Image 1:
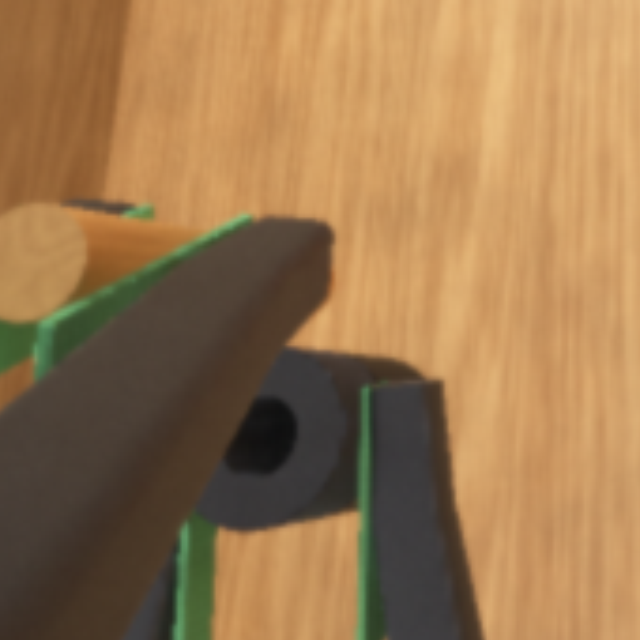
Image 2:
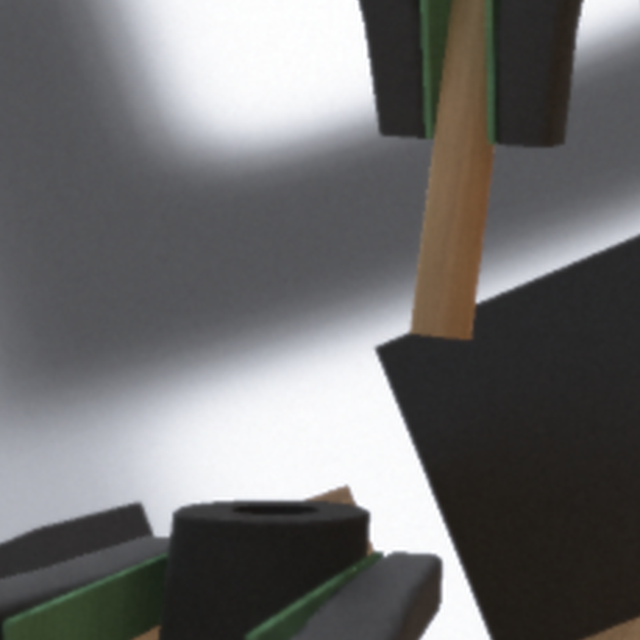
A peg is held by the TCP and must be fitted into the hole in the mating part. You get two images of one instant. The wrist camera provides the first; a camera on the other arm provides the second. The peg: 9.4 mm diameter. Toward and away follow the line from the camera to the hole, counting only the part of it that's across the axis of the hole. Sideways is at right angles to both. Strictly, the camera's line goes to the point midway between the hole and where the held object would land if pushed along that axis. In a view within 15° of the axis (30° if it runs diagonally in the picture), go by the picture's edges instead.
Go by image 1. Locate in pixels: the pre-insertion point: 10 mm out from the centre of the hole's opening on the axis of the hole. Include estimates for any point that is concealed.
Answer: (226, 438)

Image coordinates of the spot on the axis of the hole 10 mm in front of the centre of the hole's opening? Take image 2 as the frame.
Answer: (284, 436)

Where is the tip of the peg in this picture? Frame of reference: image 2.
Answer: (440, 336)

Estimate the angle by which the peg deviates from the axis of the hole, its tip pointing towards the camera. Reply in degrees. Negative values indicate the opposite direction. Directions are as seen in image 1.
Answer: -4

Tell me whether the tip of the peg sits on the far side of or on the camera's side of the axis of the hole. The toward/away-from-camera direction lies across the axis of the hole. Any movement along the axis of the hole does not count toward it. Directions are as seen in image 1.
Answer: Camera's side

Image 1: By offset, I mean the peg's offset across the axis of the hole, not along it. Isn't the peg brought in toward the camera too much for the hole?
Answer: Yes

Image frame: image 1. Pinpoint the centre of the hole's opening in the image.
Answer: (258, 436)

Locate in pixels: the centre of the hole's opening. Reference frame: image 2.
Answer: (276, 509)

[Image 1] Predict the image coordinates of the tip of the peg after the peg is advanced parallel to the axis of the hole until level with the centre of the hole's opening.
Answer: (369, 300)

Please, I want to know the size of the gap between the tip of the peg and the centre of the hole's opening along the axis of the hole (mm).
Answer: 26.1 mm

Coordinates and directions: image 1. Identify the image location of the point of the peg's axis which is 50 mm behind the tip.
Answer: (105, 268)

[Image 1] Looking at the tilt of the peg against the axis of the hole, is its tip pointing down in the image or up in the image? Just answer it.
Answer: Up

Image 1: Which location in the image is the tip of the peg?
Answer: (297, 284)

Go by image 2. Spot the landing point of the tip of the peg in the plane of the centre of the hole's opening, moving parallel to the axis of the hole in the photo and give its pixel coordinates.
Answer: (425, 502)

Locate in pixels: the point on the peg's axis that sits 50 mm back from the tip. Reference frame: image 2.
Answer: (479, 26)
